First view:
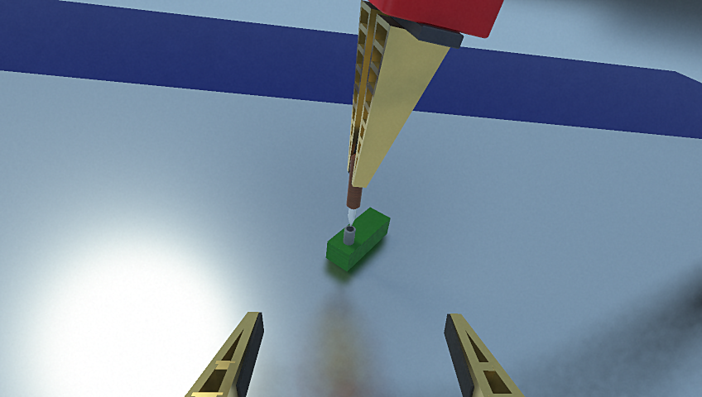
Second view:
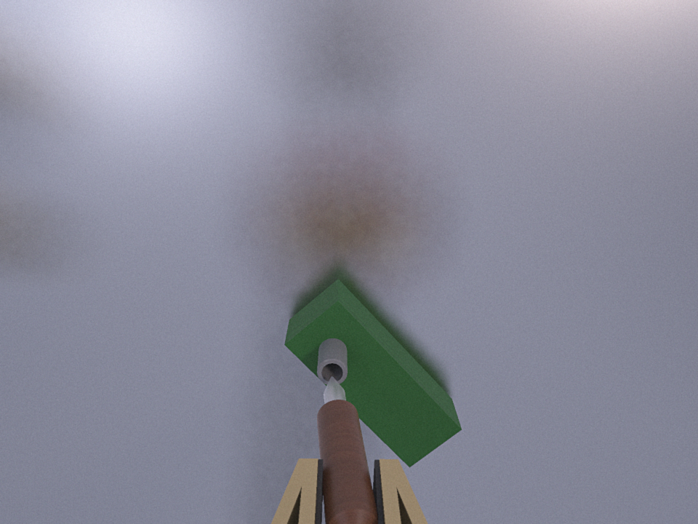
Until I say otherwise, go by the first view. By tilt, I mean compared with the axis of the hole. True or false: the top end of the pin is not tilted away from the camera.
False
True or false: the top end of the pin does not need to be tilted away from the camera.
True
